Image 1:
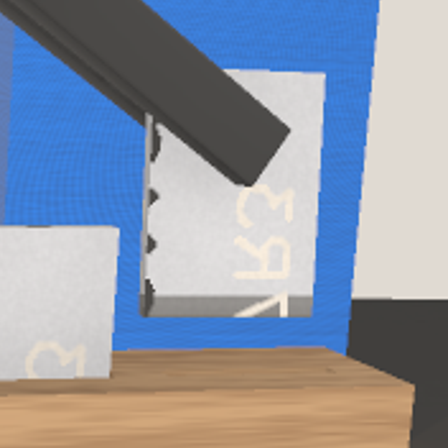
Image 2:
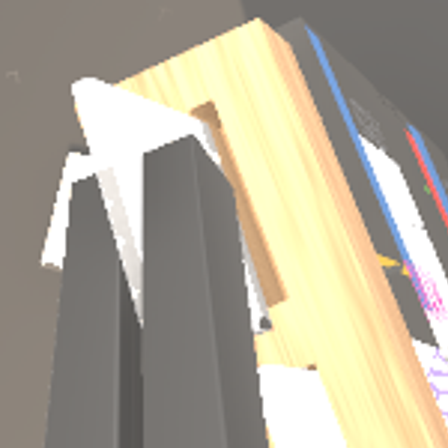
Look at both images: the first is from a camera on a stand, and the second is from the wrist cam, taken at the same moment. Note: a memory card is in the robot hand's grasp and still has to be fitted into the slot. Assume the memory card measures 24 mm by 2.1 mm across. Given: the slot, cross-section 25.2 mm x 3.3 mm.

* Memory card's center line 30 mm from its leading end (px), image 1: (237, 85)
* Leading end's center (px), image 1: (226, 316)
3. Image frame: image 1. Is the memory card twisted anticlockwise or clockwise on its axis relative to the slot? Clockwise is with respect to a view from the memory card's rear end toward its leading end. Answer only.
Clockwise
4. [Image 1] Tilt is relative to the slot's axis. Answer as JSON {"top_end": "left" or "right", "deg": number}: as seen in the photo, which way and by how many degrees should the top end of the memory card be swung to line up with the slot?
{"top_end": "right", "deg": 2}
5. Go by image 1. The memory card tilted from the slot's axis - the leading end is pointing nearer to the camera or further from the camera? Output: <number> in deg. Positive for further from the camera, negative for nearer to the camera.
-4
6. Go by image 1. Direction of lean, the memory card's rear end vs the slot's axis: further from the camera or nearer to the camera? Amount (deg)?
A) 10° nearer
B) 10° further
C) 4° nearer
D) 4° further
D
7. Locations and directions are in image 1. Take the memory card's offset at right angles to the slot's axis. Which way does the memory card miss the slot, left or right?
left
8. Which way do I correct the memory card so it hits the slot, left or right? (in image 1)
right
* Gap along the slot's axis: 7.5 mm
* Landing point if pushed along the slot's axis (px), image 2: (251, 234)
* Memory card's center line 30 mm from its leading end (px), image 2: (122, 200)
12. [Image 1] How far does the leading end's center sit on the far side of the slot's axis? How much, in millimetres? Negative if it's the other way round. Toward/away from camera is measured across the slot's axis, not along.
-2.0
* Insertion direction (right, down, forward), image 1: [-0.06, 0.97, 0.24]
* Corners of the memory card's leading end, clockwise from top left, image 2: (192, 130), (209, 124), (274, 329), (257, 335)
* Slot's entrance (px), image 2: (237, 201)
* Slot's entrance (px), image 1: (249, 371)
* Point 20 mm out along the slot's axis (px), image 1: (261, 222)
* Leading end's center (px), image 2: (232, 227)
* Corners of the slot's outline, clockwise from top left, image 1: (158, 370), (325, 367), (337, 372), (168, 376)
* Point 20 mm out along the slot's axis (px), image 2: (184, 177)
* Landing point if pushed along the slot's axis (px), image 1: (221, 372)
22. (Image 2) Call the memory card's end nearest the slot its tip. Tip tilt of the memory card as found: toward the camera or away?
As found, the tip is tilted 3° toward the camera.
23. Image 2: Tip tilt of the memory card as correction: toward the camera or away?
As correction, the tip should be tilted 3° away from the camera.
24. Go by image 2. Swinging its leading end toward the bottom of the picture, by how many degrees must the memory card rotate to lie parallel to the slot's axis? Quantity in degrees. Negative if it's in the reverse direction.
3
